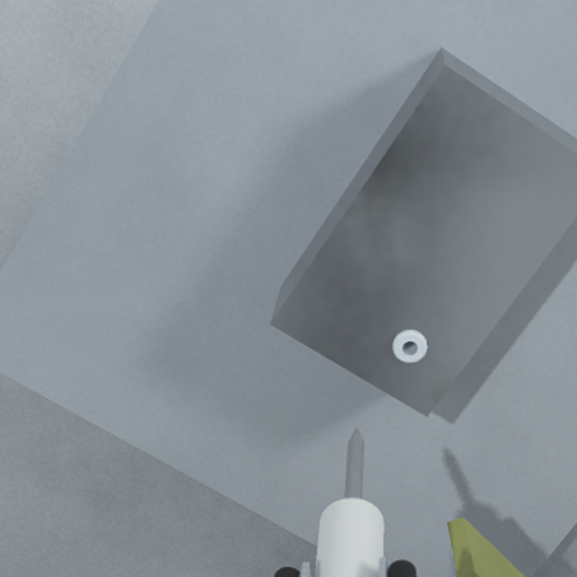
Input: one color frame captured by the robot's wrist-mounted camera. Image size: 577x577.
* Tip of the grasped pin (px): (356, 428)
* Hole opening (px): (410, 348)
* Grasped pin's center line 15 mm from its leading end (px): (353, 492)
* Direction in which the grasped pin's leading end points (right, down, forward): [-0.03, -0.45, 0.89]
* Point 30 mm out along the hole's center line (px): (411, 428)
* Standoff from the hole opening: 0.031 m
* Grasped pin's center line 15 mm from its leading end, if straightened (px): (352, 480)
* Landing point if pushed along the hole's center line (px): (363, 344)
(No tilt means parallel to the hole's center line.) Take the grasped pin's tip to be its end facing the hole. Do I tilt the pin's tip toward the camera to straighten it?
No.
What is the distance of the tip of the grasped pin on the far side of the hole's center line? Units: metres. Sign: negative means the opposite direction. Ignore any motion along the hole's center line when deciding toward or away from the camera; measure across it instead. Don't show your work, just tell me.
-0.001
